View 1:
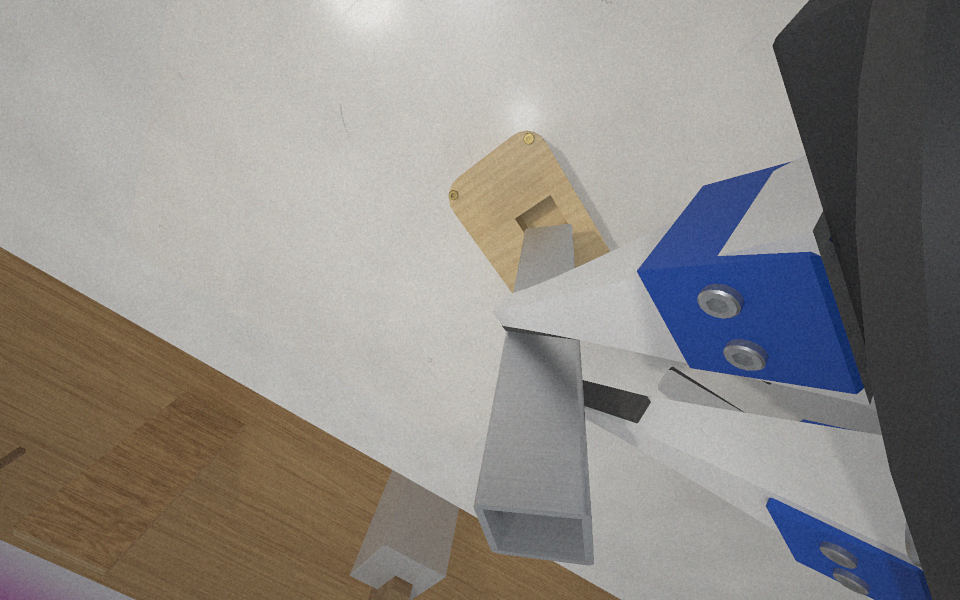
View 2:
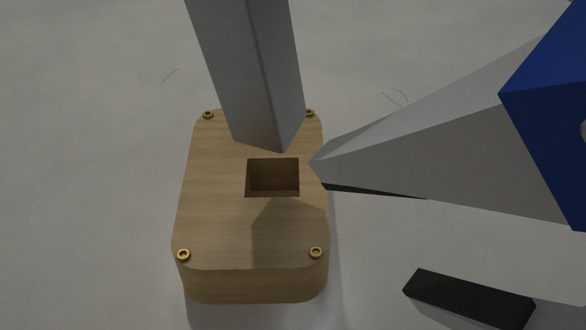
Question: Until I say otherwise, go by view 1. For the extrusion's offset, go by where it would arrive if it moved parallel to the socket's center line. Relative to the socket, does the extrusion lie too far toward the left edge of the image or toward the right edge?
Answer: It lies too far toward the right edge.
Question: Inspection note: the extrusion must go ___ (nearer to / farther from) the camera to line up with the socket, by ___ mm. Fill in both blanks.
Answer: Nearer to, 2.9 mm
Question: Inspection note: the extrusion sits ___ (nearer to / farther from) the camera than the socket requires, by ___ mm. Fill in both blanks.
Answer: Farther from, 2.9 mm
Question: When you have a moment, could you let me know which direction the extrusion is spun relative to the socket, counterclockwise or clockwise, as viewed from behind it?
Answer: Clockwise
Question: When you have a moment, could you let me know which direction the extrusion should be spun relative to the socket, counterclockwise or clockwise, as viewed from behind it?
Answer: Counterclockwise
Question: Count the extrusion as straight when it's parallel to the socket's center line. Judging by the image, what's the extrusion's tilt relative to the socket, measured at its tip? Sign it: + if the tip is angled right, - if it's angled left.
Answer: 4°
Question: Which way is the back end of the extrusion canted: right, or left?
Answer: It's canted left.
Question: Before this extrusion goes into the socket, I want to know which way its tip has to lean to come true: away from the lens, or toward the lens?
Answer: Away from the lens
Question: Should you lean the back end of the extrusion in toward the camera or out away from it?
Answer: toward
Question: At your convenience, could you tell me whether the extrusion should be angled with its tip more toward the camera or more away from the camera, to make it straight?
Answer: Away
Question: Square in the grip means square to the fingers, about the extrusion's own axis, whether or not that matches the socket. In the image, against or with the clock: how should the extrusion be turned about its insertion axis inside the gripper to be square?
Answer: against the clock
